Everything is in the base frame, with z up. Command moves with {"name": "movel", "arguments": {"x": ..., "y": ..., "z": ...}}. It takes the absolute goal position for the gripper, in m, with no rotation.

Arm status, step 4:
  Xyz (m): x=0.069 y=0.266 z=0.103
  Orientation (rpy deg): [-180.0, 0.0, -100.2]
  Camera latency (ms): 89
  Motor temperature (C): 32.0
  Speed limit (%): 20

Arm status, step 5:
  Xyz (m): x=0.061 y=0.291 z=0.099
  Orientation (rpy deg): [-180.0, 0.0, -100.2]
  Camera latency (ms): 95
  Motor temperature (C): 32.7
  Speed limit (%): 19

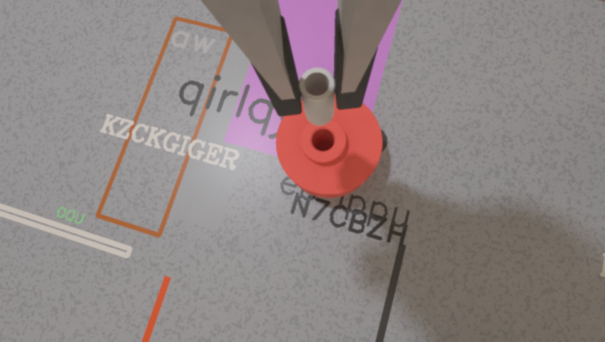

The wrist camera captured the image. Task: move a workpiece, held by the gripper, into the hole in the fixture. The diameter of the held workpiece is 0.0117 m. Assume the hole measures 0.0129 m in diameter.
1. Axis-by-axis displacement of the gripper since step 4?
x=-0.008 y=0.025 z=-0.004
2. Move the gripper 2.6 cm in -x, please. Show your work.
Now at x=0.061 y=0.291 z=0.099
Move by x=-0.026 y=0.000 z=0.000
x: 0.061 - 0.026 = 0.035
y: 0.291 + 0.000 = 0.291
z: 0.099 + 0.000 = 0.099
Answer: {"name": "movel", "arguments": {"x": 0.035, "y": 0.291, "z": 0.099}}
